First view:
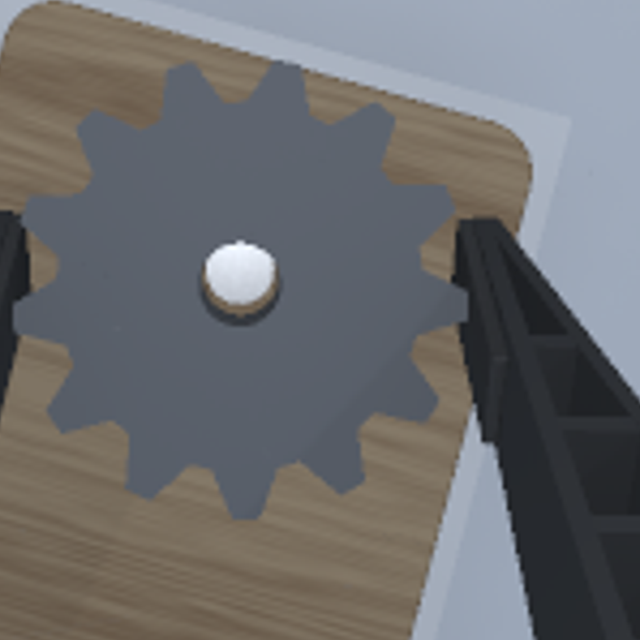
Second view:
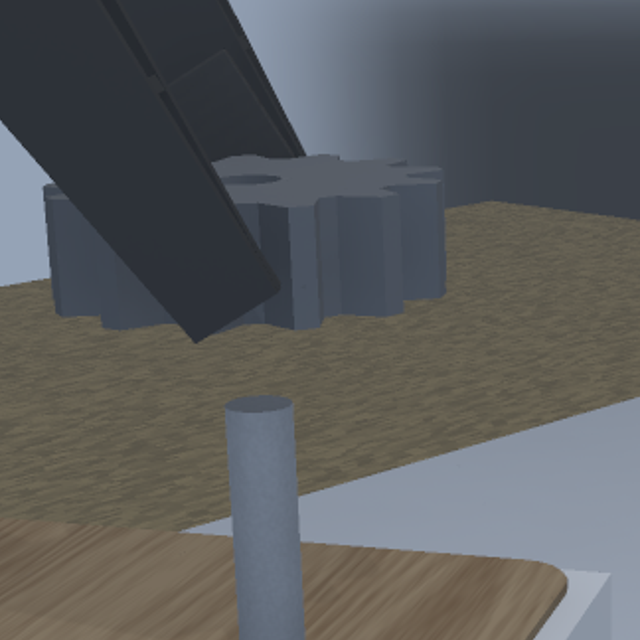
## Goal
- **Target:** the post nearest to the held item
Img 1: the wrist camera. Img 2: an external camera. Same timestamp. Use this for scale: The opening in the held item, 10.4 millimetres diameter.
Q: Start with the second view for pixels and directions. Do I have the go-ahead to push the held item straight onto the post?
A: Yes. It's lined up and straight, so push it straight on.
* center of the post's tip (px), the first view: (240, 269)
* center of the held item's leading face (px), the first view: (240, 276)
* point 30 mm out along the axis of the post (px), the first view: (240, 283)
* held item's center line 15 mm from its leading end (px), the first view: (239, 284)
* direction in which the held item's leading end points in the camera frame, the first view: [0.00, 0.08, 1.00]
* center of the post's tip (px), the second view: (258, 403)
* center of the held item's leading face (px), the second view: (252, 291)
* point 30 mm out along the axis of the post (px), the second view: (246, 202)
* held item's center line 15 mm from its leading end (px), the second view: (246, 188)
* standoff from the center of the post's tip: 16.9 mm
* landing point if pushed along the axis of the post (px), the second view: (258, 403)
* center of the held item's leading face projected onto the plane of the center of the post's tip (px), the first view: (240, 269)
